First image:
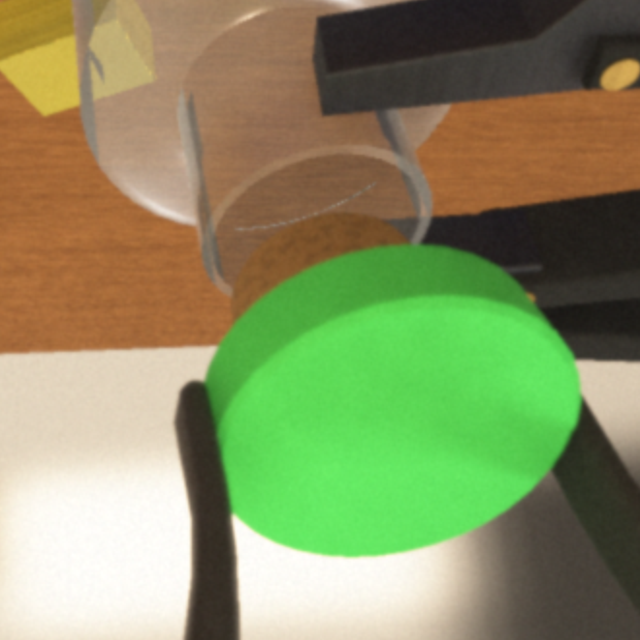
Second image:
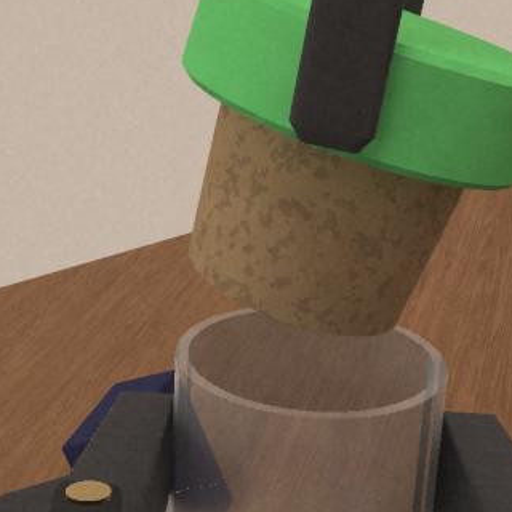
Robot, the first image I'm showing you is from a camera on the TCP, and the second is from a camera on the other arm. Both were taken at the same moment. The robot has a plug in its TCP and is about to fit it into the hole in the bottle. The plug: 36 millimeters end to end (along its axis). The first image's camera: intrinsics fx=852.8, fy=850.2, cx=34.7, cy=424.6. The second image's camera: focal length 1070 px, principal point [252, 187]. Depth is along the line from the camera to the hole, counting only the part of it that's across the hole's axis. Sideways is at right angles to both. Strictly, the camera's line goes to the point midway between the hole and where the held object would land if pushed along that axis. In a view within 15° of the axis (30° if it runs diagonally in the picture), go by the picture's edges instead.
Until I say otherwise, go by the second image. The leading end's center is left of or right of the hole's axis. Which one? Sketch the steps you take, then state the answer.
Leading end at [293, 281], hole at [310, 355]
Gap along the axis ≈ 10.1 mm
Pushed straight in, it lands at [288, 352]
Its miss has a component of 22.1 px left
Scale that way ≈ 7.53 px/mm
Offset = 22.1 / 7.53 = 2.9 mm
So: Left
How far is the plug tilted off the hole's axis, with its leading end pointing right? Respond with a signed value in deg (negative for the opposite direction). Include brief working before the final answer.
Leading end at [293, 281]
10 mm back along its center line: [318, 212]
If it were straight, that would be at [298, 208]
The difference has a component of 20.0 px right
At about 7.8 px/mm, that's 20.0 / 7.8 = 2.6 mm
Its tail end leans asin(2.6 / 10) = 15° that way, so its leading end points left
So: -15
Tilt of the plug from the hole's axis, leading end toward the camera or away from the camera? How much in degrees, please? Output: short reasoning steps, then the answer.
If it were straight, the plug would be seen about 70° from end-on
It's seen about 70° from end-on
Its tail end leans 70 - 70 = 0°
So: 0 deg
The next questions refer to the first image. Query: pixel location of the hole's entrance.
[313, 236]
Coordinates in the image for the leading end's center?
[322, 295]
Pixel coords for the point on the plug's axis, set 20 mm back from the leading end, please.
[357, 372]
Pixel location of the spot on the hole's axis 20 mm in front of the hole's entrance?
[340, 331]
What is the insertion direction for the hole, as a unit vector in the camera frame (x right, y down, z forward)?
[-0.02, -0.83, 0.56]
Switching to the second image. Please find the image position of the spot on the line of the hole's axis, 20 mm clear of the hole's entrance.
[321, 210]
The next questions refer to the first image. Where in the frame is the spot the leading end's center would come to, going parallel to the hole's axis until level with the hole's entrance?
[310, 249]
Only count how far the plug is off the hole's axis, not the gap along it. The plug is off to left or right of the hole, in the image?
Left
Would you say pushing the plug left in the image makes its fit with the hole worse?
Yes
